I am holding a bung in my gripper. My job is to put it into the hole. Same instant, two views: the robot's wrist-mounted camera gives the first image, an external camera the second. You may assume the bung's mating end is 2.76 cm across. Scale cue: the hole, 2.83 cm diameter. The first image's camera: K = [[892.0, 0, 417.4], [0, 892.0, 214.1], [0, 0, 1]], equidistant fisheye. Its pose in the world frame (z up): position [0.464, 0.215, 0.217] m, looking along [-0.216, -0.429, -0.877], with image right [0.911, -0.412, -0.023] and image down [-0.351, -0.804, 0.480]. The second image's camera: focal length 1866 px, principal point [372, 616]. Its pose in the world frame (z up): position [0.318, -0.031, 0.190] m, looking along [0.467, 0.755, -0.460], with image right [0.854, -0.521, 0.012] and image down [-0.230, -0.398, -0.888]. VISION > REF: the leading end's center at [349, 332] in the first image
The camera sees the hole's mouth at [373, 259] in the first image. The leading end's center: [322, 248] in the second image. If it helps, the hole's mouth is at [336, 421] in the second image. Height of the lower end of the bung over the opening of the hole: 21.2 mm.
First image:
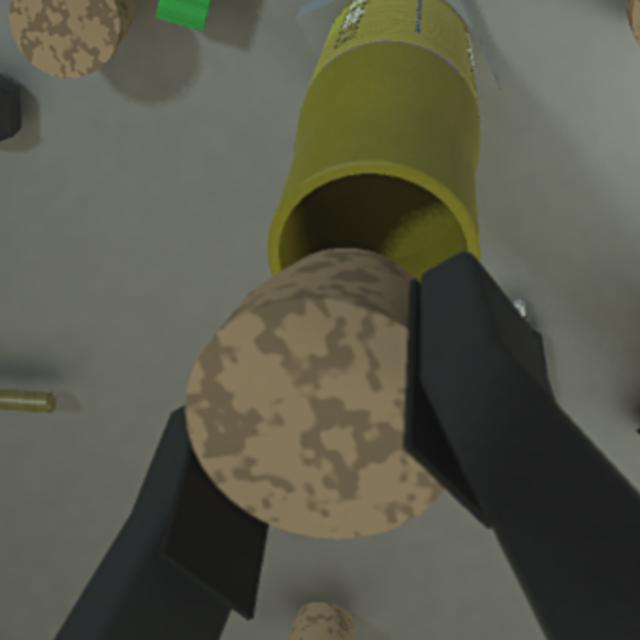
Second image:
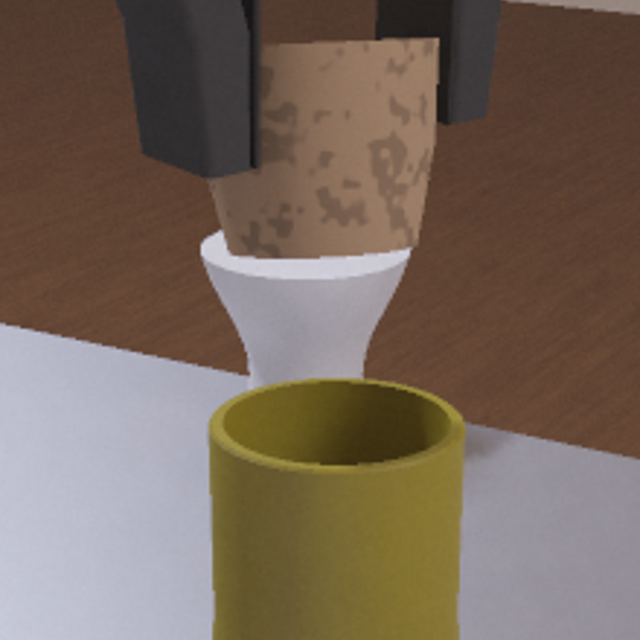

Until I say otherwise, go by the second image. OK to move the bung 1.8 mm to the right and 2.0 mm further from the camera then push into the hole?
No. That move goes the wrong way. Tilt the bung's tail end 3 degrees to the right and 11 degrees nearer to the camera, pivoting on its leading end. Shift the bung 1.8 mm to the right and 2.0 mm nearer to the camera. Then push it straight in.
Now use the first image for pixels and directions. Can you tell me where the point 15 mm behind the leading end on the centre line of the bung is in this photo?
[333, 389]
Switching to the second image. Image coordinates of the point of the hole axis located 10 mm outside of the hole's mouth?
[337, 343]
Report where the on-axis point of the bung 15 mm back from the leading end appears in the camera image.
[316, 118]
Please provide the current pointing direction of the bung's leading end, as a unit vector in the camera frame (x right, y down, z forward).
[0.04, 0.96, 0.29]
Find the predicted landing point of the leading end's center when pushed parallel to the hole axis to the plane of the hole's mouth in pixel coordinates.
[322, 415]
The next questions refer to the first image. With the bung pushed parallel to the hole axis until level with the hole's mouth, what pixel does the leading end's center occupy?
[362, 246]
